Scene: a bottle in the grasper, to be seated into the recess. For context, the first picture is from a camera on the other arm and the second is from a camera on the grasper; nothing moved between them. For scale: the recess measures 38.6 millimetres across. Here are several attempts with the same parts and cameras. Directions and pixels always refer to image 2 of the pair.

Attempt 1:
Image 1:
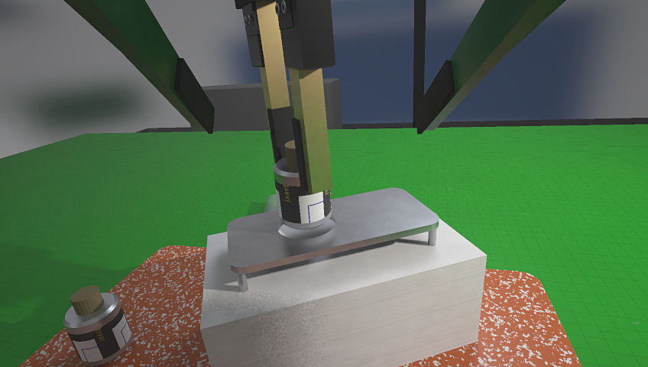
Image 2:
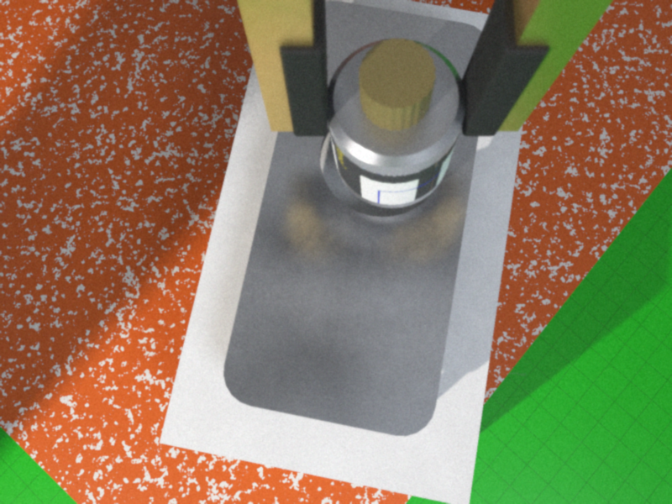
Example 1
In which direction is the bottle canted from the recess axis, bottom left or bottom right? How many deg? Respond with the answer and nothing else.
Right, 3.7 degrees
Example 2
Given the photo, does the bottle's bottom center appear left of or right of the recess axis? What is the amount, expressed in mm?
Right, 2.8 mm
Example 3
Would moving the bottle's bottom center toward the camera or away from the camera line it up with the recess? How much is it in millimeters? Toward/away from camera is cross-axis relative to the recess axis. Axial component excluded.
Away, 0.3 mm
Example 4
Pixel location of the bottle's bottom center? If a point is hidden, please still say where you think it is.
(391, 156)

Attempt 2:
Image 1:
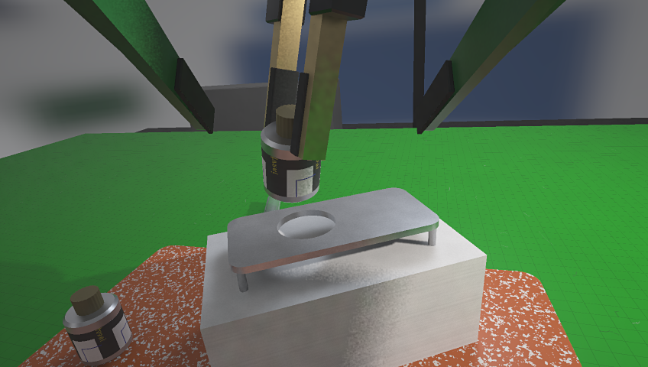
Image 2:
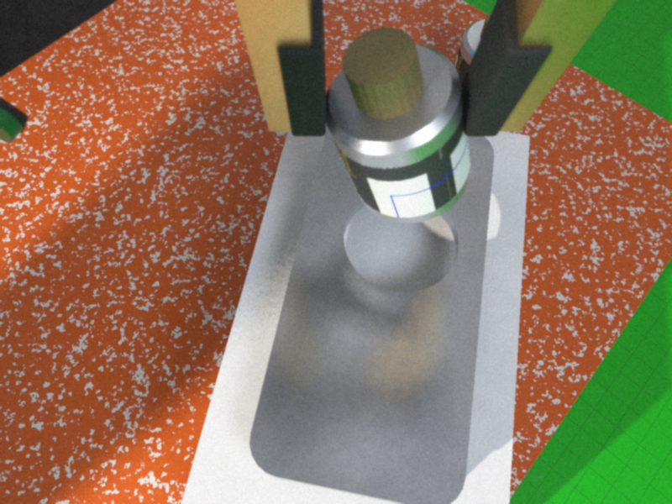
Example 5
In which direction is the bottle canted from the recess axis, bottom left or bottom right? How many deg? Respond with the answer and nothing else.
Right, 16.2 degrees
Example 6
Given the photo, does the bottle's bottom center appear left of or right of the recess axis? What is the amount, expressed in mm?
Left, 1.6 mm
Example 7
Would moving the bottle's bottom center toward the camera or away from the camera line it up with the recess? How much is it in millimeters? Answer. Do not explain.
Toward, 6.5 mm
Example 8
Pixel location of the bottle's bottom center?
(412, 175)

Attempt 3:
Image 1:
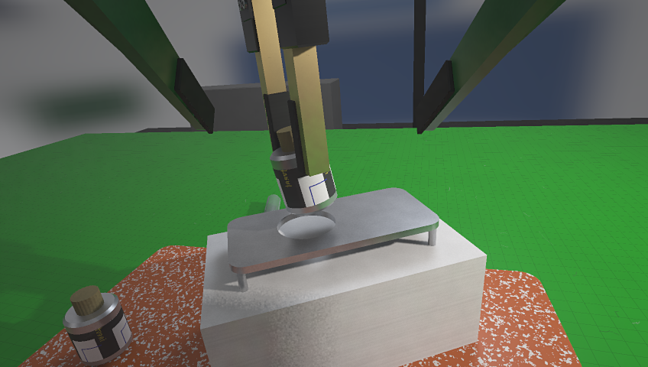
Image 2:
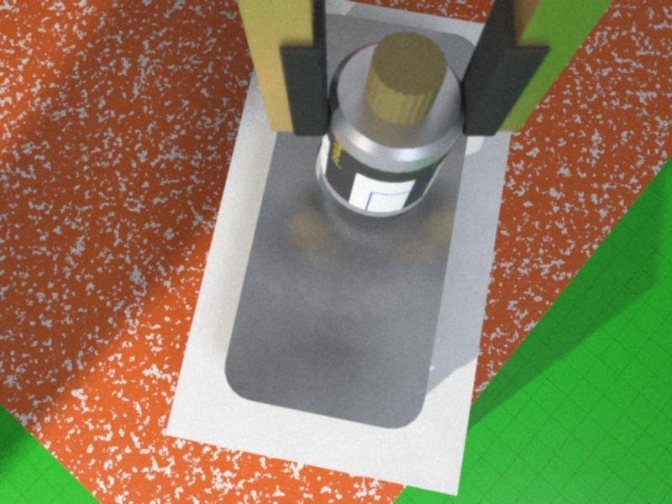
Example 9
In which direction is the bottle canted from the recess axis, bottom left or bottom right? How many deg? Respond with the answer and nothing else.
Left, 4.3 degrees
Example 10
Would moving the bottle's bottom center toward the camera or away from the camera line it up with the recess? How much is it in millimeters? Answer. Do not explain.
Away, 5.5 mm
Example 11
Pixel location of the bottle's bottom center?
(375, 167)
